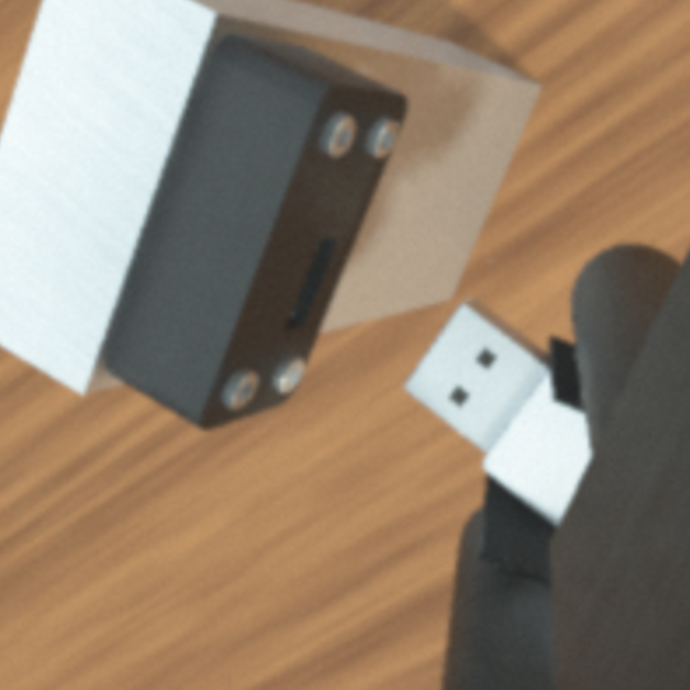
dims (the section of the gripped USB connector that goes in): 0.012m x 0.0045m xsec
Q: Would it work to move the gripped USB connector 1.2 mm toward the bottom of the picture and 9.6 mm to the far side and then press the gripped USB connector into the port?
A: No. Swing the gripped USB connector's back end 9° toward the top of the picture and 8° to the near side, pivoting on its tip. Then make that move, and slide it straight in.

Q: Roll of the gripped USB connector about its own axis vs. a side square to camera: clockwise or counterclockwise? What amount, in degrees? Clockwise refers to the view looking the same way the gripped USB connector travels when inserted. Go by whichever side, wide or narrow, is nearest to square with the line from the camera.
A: 20° counterclockwise

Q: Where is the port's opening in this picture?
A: (311, 284)

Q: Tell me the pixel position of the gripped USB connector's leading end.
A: (437, 341)

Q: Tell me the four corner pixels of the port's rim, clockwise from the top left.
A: (319, 239), (338, 237), (303, 327), (283, 331)

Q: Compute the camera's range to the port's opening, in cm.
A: 14.7 cm

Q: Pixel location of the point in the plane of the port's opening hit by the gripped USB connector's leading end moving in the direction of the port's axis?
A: (285, 259)
